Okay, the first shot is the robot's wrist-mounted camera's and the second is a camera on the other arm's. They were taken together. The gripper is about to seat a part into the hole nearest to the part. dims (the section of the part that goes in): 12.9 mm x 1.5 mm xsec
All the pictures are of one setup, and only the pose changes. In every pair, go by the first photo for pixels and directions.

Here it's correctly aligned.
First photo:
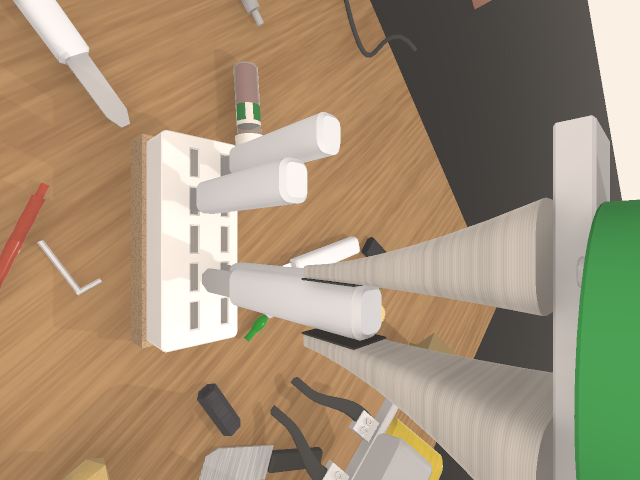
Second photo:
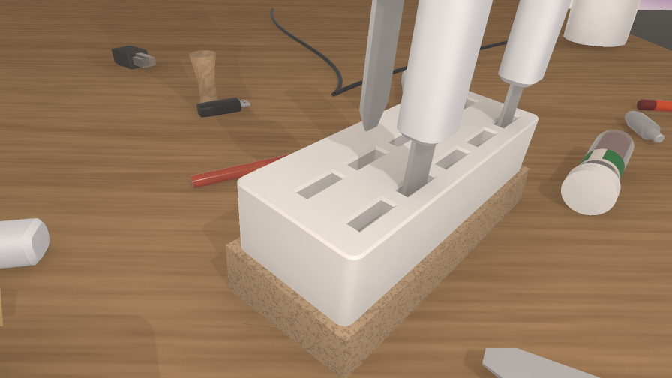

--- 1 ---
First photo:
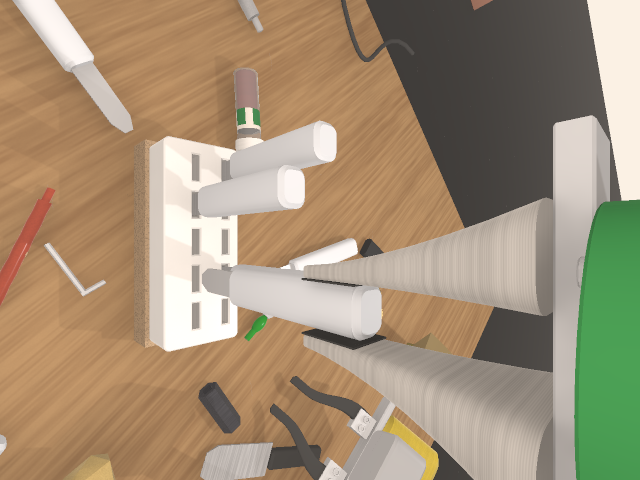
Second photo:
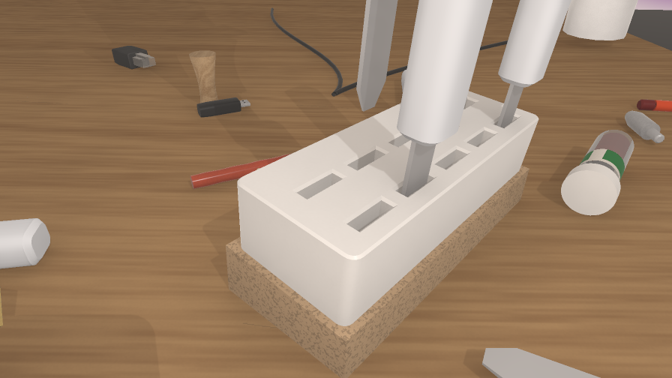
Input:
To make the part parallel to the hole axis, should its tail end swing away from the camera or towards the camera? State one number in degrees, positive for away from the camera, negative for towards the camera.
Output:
0
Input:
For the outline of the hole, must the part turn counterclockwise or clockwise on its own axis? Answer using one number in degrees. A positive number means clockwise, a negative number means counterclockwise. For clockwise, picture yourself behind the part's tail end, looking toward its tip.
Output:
0
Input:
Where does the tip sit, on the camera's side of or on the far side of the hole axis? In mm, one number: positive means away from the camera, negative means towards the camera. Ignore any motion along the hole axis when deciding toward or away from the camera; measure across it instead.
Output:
-3
